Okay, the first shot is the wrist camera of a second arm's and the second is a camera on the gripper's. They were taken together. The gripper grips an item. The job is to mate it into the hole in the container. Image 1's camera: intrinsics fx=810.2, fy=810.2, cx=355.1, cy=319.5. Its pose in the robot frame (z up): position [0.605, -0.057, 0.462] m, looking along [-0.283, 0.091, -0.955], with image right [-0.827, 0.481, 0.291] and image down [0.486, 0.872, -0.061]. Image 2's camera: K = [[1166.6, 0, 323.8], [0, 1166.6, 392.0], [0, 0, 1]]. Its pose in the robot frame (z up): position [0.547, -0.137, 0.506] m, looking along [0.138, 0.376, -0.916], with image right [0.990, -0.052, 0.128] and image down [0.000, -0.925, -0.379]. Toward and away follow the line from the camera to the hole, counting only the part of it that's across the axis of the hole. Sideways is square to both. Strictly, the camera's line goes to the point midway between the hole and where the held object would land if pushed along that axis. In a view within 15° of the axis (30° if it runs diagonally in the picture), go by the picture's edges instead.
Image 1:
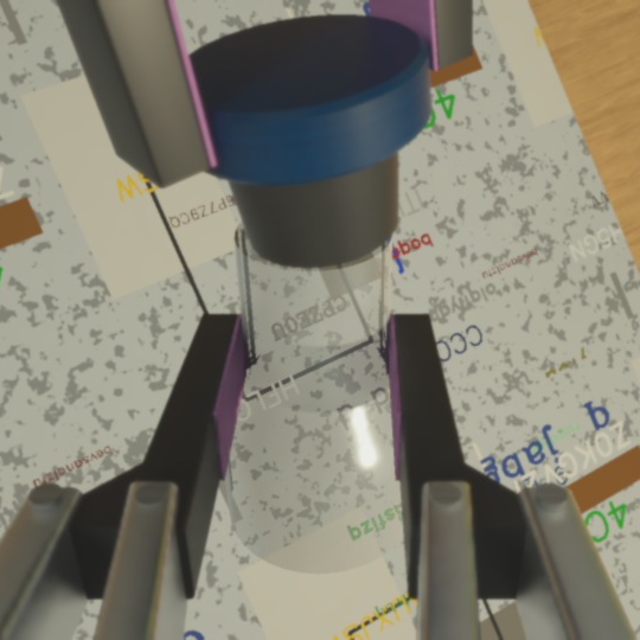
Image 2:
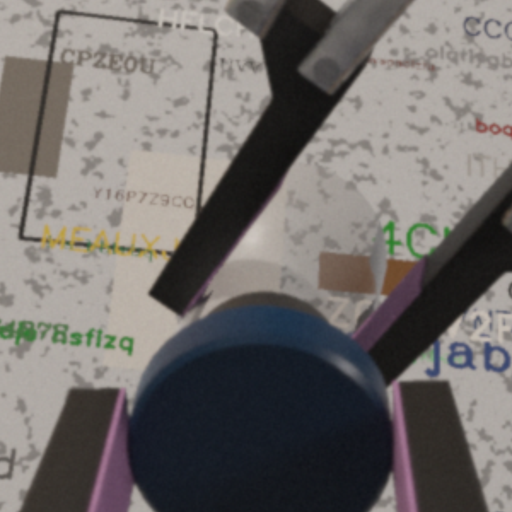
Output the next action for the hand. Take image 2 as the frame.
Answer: Tilt the item's back end 8.3° to the left and 3.3° away from the viewer, pivoting on its leading end. Shift the item 2.8 mm to the left and 20.8 mm away from the viewer. Then push it straight in.
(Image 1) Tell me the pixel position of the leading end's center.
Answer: (323, 224)
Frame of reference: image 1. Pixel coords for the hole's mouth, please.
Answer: (313, 232)
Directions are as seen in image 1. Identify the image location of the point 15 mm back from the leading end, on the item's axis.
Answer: (308, 140)
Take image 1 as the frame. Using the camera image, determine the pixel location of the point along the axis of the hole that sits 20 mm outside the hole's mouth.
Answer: (310, 132)
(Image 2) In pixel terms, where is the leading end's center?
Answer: (265, 360)
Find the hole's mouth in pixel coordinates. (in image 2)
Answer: (226, 415)
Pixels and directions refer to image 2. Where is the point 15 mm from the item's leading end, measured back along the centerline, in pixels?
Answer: (263, 408)
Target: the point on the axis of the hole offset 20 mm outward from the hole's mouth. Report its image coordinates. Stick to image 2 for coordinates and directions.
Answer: (201, 478)
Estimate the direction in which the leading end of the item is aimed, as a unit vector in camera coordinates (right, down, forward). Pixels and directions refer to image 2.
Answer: [-0.02, -0.51, 0.86]
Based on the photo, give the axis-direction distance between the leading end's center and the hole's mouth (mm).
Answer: 11.9
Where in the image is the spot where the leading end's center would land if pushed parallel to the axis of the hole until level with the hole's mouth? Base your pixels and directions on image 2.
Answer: (278, 326)
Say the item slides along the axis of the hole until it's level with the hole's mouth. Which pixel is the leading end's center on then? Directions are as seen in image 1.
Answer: (324, 287)
